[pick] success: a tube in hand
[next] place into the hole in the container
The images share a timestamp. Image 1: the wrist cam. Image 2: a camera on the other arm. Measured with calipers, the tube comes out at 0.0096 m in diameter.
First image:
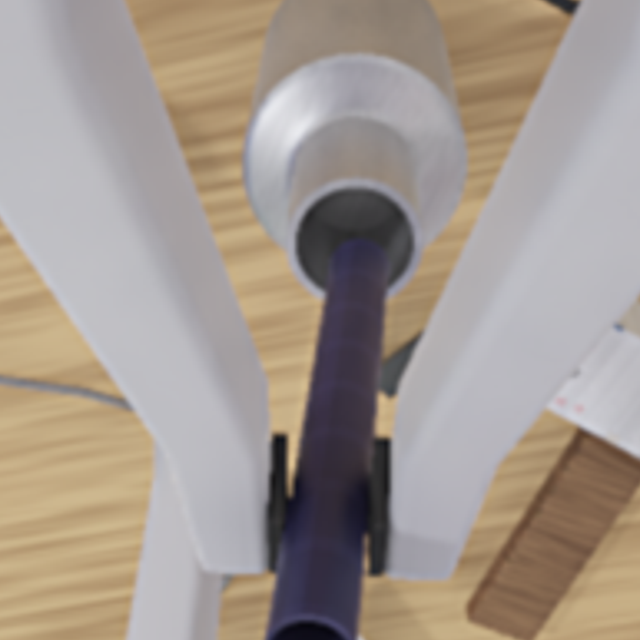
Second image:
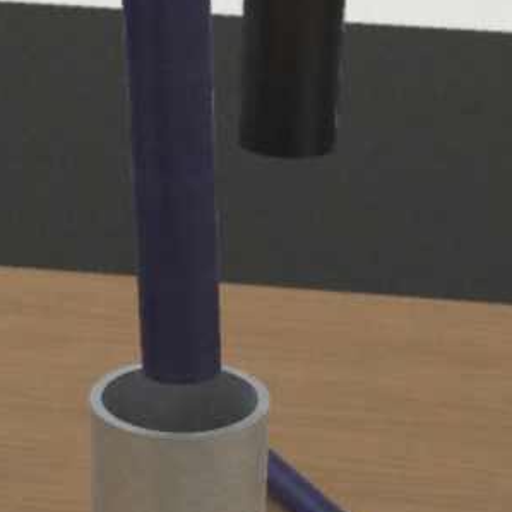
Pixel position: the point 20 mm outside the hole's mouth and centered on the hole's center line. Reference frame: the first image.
[354, 296]
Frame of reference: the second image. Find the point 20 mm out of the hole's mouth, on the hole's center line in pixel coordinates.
[182, 243]
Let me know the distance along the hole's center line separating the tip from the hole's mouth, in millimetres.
4.8
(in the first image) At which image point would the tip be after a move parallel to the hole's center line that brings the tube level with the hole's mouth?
[359, 255]
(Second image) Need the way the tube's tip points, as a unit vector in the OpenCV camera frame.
[0.01, 0.90, 0.43]
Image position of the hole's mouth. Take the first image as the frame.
[354, 244]
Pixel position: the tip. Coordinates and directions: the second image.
[181, 368]
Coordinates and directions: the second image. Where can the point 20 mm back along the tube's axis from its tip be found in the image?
[175, 209]
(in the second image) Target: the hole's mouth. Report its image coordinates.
[180, 396]
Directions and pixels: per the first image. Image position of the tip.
[359, 267]
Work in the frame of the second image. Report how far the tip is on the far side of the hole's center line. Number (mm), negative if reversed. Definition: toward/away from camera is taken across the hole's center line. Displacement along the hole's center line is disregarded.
-2.0
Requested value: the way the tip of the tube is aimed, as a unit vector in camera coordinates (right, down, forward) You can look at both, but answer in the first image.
[0.11, -0.55, 0.83]
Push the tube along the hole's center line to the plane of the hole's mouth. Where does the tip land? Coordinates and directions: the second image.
[181, 404]
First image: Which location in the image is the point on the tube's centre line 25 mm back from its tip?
[350, 336]
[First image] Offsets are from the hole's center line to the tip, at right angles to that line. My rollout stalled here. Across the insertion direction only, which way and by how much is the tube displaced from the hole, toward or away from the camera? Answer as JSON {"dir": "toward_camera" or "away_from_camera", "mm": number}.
{"dir": "away_from_camera", "mm": 1.9}
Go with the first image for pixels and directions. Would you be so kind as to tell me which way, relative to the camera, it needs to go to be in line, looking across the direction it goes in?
Toward the camera
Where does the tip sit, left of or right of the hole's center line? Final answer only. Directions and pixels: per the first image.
right
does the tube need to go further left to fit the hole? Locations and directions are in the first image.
yes
